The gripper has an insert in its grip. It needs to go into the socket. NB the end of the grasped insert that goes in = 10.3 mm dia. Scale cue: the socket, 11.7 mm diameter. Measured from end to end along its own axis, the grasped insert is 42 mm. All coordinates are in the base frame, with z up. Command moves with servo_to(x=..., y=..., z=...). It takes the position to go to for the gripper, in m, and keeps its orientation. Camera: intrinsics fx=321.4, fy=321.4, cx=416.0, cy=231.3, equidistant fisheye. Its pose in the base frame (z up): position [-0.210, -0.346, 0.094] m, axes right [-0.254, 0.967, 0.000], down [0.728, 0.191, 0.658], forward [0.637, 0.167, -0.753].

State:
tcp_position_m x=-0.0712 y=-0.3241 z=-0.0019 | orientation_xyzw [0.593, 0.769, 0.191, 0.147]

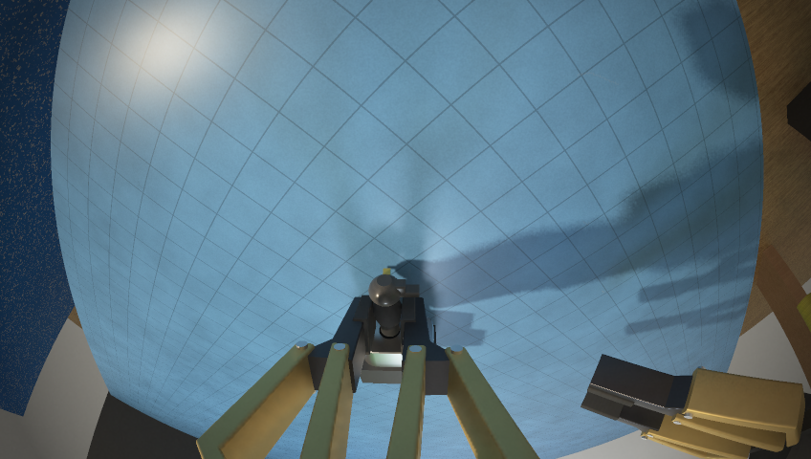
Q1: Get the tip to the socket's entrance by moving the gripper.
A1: servo_to(x=-0.0699, y=-0.3242, z=-0.0022)

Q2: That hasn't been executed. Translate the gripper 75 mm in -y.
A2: servo_to(x=-0.0712, y=-0.3991, z=-0.0019)
